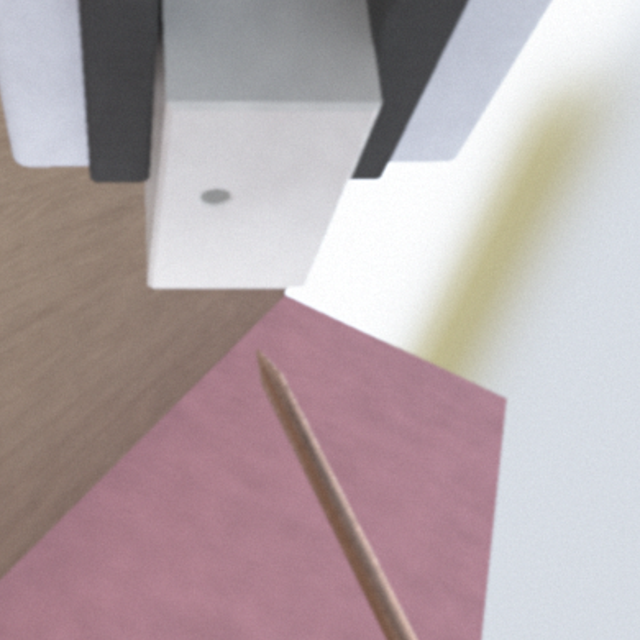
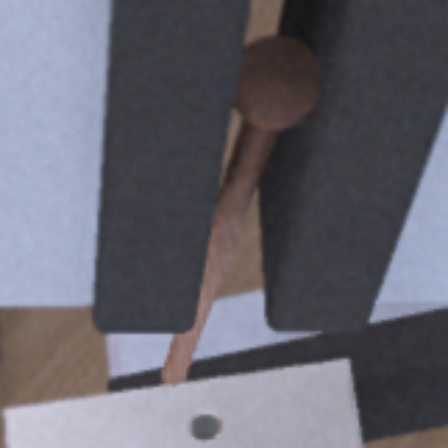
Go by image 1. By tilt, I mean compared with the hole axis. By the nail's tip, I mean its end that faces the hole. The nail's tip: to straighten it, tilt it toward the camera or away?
Toward, by 7°.
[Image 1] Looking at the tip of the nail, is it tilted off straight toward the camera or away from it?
Away
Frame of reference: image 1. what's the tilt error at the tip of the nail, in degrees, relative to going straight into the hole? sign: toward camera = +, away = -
-7°
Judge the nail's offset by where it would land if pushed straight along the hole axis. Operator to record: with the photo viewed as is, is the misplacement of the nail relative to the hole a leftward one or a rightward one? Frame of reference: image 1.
Rightward
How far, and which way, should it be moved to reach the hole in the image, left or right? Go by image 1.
2.9 mm left
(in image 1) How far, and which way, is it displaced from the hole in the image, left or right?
2.9 mm right
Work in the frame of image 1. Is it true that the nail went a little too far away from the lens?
Yes
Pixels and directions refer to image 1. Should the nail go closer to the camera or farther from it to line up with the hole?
Closer
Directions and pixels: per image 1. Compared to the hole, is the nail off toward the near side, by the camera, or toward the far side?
Toward the far side, 2.2 mm.
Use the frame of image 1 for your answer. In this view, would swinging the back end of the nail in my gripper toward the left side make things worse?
No
